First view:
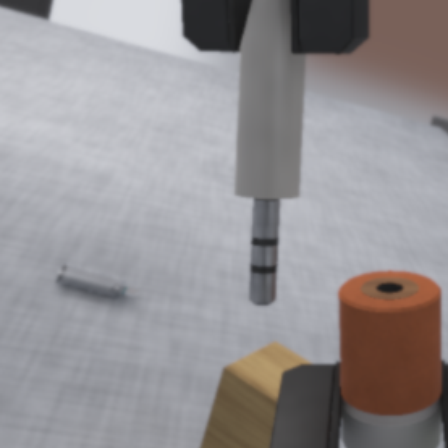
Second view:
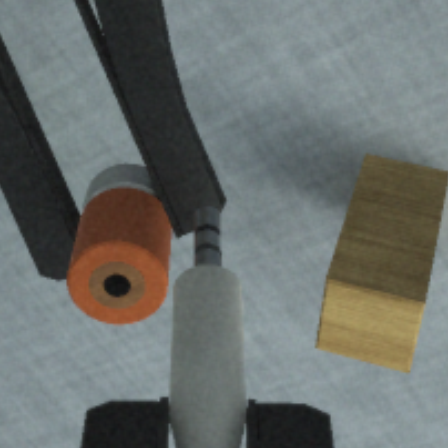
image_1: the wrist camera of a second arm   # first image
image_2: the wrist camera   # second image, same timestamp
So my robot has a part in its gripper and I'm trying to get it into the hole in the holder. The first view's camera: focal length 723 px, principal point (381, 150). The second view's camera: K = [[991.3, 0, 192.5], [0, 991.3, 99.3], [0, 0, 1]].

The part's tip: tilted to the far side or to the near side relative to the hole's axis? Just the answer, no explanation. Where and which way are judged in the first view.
Near side

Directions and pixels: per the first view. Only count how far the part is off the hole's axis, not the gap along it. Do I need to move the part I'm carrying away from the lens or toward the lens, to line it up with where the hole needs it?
I need to move it away from the lens.

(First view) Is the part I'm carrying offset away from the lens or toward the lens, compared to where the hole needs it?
It's offset toward the lens.

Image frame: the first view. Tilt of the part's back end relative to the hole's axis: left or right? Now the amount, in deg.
Right, 4°

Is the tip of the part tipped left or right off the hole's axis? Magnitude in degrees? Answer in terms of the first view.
Left, 4°
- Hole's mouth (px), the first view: (389, 288)
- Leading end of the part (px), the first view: (262, 303)
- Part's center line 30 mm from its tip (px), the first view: (272, 70)
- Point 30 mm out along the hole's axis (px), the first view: (387, 69)
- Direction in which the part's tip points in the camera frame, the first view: [-0.05, 1.00, 0.04]
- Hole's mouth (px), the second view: (117, 285)
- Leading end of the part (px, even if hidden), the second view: (207, 212)
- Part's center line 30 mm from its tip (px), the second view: (207, 396)
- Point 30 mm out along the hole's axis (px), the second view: (93, 443)
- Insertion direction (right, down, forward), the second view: [0.02, -0.42, 0.91]
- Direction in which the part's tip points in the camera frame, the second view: [0.01, -0.57, 0.82]
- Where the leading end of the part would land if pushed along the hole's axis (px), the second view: (207, 210)
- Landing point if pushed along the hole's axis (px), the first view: (262, 307)

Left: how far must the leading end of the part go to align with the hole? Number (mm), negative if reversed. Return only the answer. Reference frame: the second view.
11

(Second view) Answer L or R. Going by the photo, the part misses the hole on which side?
R

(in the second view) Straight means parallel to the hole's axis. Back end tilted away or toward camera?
away

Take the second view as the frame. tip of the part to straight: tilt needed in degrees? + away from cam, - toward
+10°
